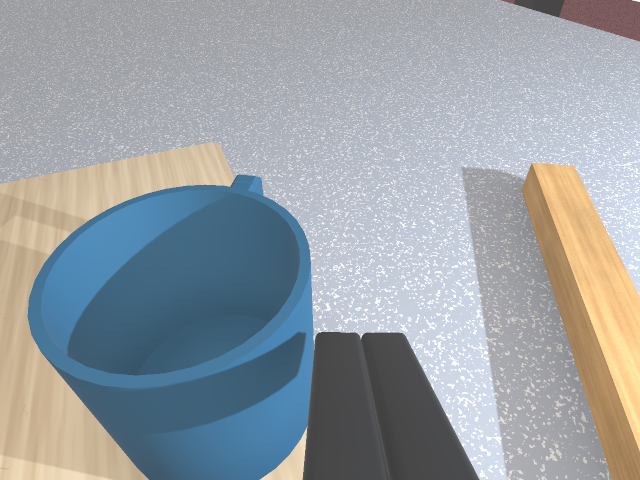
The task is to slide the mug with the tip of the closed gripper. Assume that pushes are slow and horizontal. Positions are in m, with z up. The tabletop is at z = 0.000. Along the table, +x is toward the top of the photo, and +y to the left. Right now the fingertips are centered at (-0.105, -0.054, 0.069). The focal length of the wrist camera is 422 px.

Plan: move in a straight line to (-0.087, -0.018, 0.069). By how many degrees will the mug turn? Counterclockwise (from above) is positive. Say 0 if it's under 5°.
0

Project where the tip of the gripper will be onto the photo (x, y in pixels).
(251, 308)

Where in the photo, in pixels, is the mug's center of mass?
(211, 336)

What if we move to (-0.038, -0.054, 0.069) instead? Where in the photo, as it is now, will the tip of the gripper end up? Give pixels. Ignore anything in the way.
(349, 216)

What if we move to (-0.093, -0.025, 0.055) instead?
(274, 345)

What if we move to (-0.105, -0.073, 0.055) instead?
(415, 377)

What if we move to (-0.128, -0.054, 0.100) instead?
(375, 366)
